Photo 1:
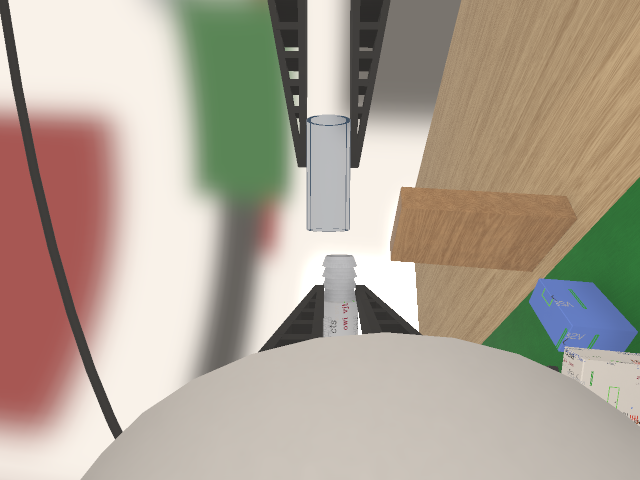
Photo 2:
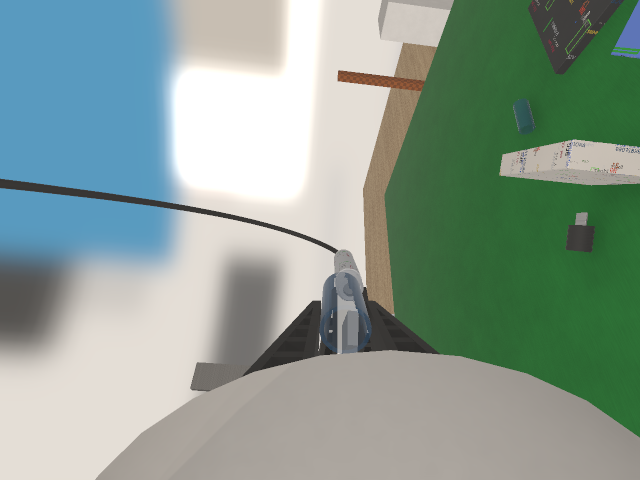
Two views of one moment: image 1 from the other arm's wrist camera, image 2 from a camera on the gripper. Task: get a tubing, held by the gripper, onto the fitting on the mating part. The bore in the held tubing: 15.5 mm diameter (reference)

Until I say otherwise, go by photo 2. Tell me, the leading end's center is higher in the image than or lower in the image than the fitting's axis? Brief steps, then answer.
Leading end at (341, 290), fitting at (350, 289)
Gap along the axis ≈ 11.0 mm
Pushed straight on, it lands at (341, 284)
Its miss has a component of 4.8 px toward the top of the picture
Scale that way ≈ 1.84 px/mm
Offset = 4.8 / 1.84 = 2.6 mm
=> Higher
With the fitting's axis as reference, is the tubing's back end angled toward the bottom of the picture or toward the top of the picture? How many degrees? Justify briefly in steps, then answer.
Leading end at (341, 290)
30 mm back along its center line: (343, 312)
If it were straight, that would be at (343, 308)
The difference has a component of 4.2 px toward the bottom of the picture
At about 2.39 px/mm, that's 4.2 / 2.39 = 1.8 mm
Its back end leans asin(1.8 / 30) = 3° that way, so its leading end points toward the top of the picture
=> Down, 3°
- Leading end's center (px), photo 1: (328, 230)
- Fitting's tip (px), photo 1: (339, 255)
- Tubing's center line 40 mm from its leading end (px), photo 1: (328, 135)
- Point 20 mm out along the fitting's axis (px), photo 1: (339, 208)
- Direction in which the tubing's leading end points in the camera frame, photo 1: [0.00, 0.99, 0.10]
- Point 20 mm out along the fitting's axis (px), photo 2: (352, 300)
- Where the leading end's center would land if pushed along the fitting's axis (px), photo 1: (328, 255)
